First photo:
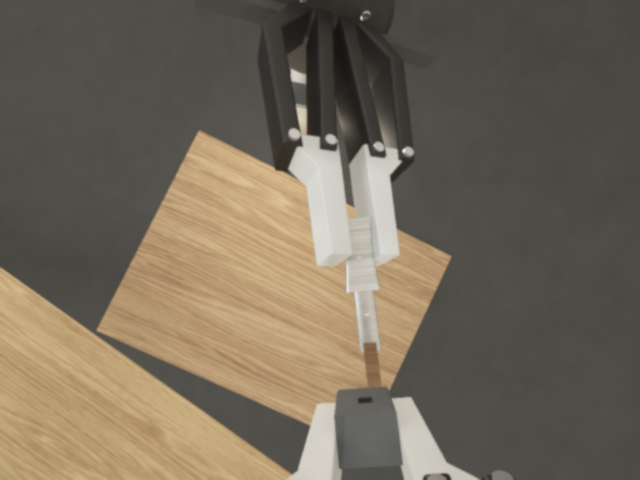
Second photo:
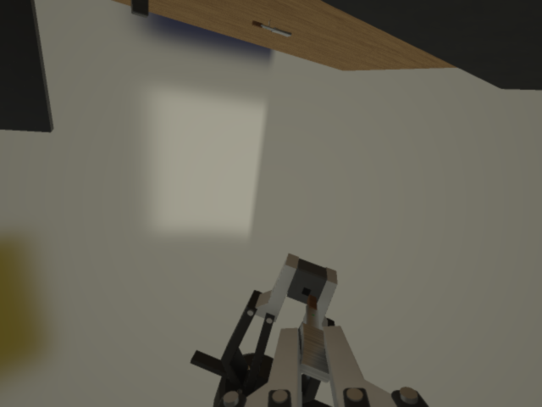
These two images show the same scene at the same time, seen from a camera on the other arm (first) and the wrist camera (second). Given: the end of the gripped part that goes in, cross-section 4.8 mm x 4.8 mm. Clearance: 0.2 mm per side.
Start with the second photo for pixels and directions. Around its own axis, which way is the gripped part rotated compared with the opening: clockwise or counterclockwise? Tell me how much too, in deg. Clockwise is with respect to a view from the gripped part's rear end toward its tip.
Unclear from this view: somewhere between 5° clockwise and 31° counterclockwise. I'd look again from closer, or from another side.

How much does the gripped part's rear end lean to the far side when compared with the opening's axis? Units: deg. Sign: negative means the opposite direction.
-4

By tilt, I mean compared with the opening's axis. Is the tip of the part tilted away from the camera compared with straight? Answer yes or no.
yes

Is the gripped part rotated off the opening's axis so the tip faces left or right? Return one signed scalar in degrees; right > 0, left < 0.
-1

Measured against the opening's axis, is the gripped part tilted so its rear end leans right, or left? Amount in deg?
right, 1°

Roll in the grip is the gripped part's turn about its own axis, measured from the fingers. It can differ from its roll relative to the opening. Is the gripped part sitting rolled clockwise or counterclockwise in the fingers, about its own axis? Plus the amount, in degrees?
Unclear from this view: somewhere between 29° clockwise and 6° counterclockwise. I'd look again from closer, or from another side.

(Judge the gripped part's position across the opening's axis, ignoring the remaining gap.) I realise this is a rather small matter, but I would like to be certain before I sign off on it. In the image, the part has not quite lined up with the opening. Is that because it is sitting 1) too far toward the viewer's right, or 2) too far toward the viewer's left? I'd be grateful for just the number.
1

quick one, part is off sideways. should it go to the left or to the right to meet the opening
to the left

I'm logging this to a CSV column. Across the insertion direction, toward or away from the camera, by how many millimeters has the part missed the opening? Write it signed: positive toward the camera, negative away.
-2

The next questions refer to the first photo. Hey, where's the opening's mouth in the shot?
x=365, y=400

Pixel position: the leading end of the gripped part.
x=374, y=385

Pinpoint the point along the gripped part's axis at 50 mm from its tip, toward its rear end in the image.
x=358, y=249

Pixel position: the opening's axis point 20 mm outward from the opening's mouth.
x=358, y=343

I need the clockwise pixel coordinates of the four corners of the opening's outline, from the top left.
x=357, y=397, x=371, y=396, x=372, y=402, x=358, y=403

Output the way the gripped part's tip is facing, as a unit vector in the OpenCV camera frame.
[0.09, 0.97, -0.22]

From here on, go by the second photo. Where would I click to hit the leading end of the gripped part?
x=311, y=298

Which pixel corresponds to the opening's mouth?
x=306, y=291

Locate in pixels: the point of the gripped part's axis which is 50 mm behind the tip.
x=313, y=352

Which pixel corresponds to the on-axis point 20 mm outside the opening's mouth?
x=305, y=309

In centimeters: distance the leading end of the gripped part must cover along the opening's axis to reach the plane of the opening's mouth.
0.5 cm

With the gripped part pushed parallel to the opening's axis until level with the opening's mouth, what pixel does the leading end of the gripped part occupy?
x=311, y=294

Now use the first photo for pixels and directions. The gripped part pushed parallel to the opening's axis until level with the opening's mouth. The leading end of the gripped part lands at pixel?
x=376, y=400

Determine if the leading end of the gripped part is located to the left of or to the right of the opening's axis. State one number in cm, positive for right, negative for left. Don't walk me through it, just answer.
0.4

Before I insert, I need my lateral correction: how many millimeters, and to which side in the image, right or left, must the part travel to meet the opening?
4 mm, left
